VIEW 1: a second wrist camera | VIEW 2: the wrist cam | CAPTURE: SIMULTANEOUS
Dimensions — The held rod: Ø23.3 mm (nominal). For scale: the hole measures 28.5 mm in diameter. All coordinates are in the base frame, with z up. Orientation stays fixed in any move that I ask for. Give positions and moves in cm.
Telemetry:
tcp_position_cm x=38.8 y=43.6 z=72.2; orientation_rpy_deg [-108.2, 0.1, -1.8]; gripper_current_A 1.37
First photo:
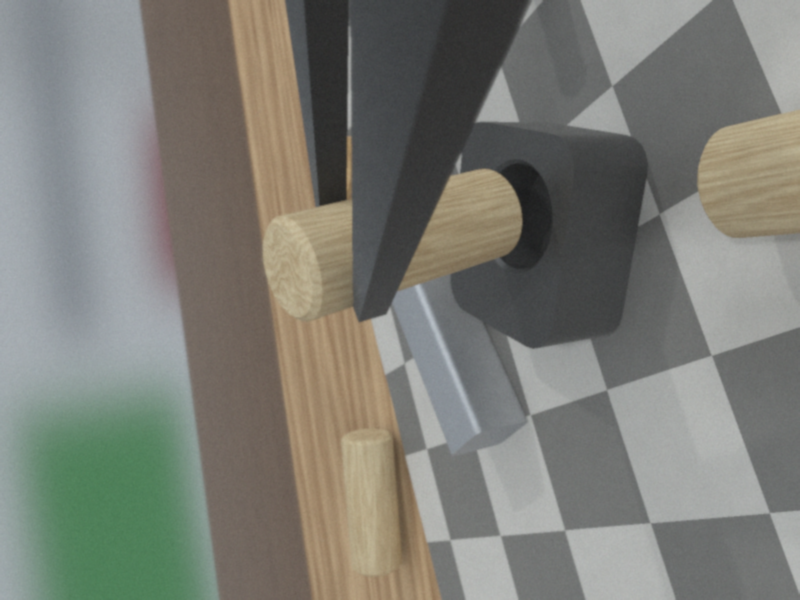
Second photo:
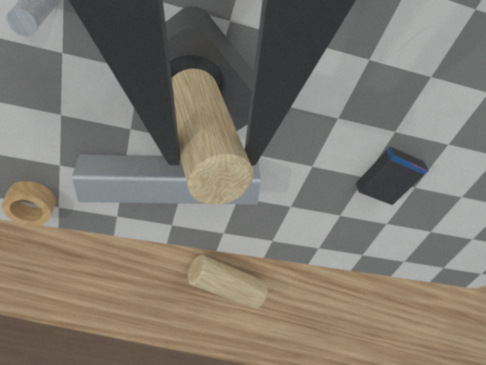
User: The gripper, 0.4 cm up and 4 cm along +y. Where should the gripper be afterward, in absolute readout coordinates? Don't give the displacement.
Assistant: x=38.8 y=47.6 z=72.6
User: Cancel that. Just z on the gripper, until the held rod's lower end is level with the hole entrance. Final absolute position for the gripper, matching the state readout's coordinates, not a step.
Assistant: x=38.8 y=43.6 z=71.4
